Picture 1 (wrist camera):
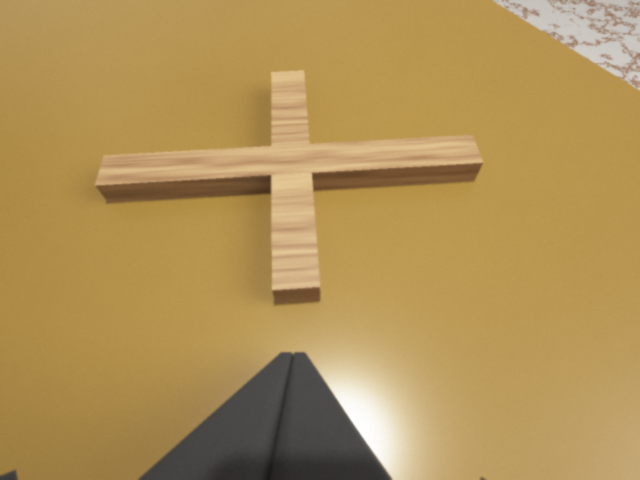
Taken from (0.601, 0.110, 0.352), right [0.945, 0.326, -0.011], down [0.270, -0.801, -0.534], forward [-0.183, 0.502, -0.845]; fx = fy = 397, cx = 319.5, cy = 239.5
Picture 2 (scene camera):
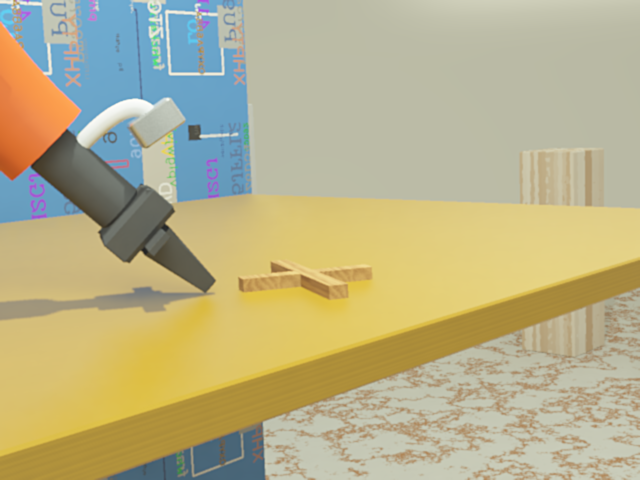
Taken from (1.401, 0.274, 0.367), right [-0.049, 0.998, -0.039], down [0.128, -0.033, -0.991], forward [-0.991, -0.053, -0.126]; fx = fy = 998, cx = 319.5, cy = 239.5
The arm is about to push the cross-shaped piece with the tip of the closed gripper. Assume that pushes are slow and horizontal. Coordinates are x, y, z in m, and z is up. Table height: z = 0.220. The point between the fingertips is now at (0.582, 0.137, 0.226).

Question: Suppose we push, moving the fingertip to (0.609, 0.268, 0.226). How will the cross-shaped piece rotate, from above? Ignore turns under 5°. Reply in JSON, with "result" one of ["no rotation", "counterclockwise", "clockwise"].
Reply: {"result": "counterclockwise"}

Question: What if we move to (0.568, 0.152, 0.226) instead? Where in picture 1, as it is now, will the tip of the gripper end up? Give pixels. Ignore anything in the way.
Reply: (271, 315)
